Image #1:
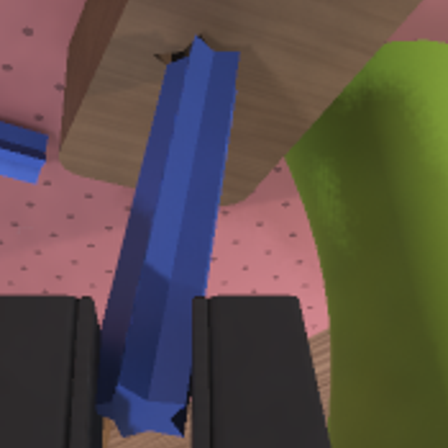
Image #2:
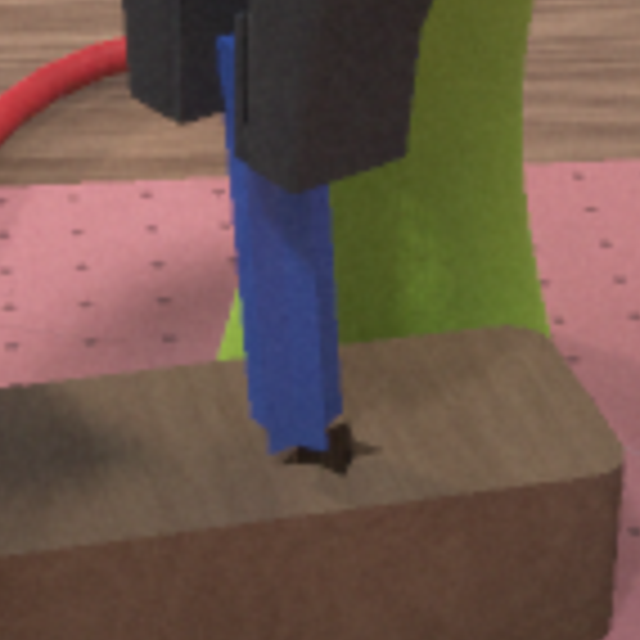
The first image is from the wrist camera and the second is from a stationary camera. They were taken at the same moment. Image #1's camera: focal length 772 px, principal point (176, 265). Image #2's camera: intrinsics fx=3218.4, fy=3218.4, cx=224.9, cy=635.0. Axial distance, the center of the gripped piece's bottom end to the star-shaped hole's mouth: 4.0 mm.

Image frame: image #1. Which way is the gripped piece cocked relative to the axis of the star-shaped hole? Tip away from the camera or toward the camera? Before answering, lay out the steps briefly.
If it were straight, the gripped piece would be seen about 48° from end-on
It's seen about 37° from end-on
Its rear end leans 48 - 37 = 11° toward the camera, so its tip points away from the camera
=> away

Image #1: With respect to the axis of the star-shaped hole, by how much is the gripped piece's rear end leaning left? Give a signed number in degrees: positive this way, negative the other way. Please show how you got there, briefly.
Tip at (206, 68)
50 mm back along its center line: (154, 333)
If it were straight, that would be at (213, 374)
The difference has a component of 56.6 px left
At about 8.32 px/mm, that's 56.6 / 8.32 = 6.8 mm
Its rear end leans asin(6.8 / 50) = 8° that way, so its tip points right
=> 8

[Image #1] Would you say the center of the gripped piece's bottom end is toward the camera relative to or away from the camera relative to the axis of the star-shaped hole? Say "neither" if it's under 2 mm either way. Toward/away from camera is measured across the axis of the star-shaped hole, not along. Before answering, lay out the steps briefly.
Image #1: tip at (206, 68), star-shaped hole at (195, 66)
Image #2: tip at (296, 425), star-shaped hole at (328, 448)
Let g be the gap along the axis, d the offset away from image #1's camera, and s the offset to the right in image #1
s ≈ 1.7 mm
In image #1 it looks 0.3 mm out along the axis: 0.74 g + 0.68 d - 0.01 s = 0.3
In image #2 it looks -4.1 mm across the axis (right is positive): 0.76 d - 0.65 s = -4.1
Solving: g = 4.0 mm, d = -3.9 mm
=> toward

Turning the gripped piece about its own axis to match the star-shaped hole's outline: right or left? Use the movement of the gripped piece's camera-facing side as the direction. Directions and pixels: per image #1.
right

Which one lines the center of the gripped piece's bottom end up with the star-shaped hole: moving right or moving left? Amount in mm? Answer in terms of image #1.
left, 1.7 mm

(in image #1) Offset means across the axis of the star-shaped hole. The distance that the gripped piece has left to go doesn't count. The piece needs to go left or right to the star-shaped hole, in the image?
Left

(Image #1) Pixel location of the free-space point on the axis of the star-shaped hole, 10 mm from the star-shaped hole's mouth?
(196, 115)

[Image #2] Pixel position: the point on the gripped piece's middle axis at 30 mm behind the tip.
(283, 248)

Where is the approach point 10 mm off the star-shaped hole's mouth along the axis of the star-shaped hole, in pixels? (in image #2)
(329, 380)

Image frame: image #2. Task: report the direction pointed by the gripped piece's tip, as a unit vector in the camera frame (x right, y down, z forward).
[0.07, 0.67, 0.74]

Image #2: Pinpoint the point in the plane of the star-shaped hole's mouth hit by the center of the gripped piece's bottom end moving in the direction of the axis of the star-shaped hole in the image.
(296, 452)

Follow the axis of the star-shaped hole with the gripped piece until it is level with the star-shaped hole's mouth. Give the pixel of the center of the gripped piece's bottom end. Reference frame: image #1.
(205, 49)

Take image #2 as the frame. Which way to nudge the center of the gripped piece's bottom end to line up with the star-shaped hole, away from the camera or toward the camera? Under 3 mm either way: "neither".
neither

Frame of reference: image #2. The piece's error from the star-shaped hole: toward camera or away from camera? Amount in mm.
Toward camera, 1.2 mm.

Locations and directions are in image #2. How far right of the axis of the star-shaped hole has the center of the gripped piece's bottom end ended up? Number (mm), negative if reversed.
-4.1
